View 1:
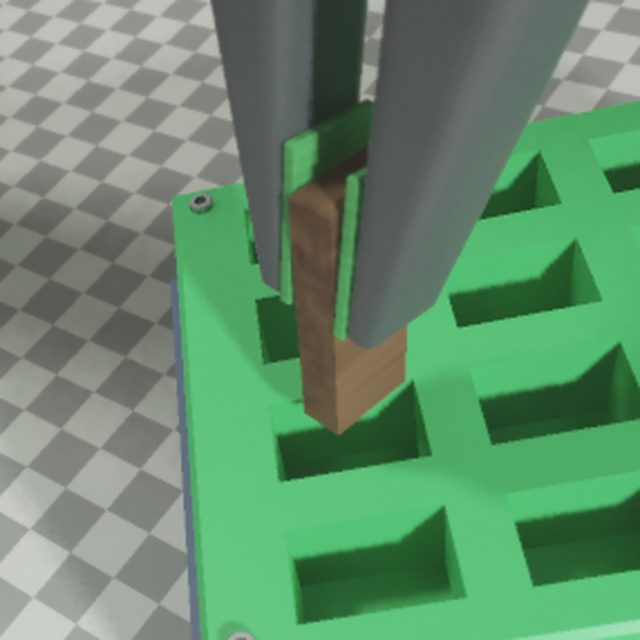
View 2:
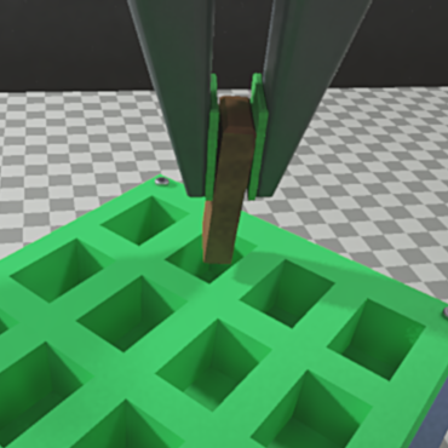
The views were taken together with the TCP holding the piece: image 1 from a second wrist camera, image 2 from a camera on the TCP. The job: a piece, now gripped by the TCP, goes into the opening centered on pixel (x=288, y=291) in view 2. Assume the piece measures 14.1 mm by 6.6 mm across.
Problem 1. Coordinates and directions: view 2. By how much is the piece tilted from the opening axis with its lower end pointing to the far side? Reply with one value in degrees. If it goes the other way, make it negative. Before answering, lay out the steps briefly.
If it were straight, the piece would be seen about 55° from end-on
It's seen about 48° from end-on
Its tail end leans 55 - 48 = 7° to the near side, so its lower end points to the far side
So: 7

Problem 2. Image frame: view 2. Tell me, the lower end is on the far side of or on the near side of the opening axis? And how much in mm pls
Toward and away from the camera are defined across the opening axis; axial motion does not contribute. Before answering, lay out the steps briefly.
View 2: lower end at (215, 246), opening at (288, 291)
View 1: lower end at (355, 401), opening at (326, 318)
Let g be the gap along the axis, d the offset away from view 2's camera, and s the offset to the right in view 2
s ≈ -19.4 mm
In view 2 it looks 6.5 mm out along the axis: 0.78 g + 0.62 d + 0.06 s = 6.5
In view 1 it looks 2.2 mm across the axis (right is positive): -0.89 d - 0.46 s = 2.2
Solving: g = 3.8 mm, d = 7.6 mm
So: 7.6 mm to the far side

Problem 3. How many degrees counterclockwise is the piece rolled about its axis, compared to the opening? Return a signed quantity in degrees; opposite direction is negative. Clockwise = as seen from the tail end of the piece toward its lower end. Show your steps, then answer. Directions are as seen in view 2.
Across its lower end, its midline runs from (206, 246) to (224, 247)
Matched to the opening, that would run from (208, 242) to (223, 251)
So it's rolled about 39° counterclockwise
So: 39

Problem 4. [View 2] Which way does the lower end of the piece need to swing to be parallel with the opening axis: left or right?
right
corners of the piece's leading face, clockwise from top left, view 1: (313, 417), (371, 371), (395, 386), (337, 433)
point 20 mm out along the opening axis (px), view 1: (311, 218)
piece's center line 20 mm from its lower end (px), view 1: (353, 290)
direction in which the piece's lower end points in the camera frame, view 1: [0.09, 0.62, 0.78]
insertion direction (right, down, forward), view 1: [0.17, 0.54, 0.82]
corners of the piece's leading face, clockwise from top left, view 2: (205, 230), (223, 231), (226, 264), (207, 263)
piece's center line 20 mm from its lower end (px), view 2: (226, 180)
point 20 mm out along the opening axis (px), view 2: (306, 220)
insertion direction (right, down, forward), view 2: [-0.06, 0.75, 0.66]
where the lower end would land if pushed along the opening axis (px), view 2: (213, 258)
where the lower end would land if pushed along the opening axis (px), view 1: (357, 417)
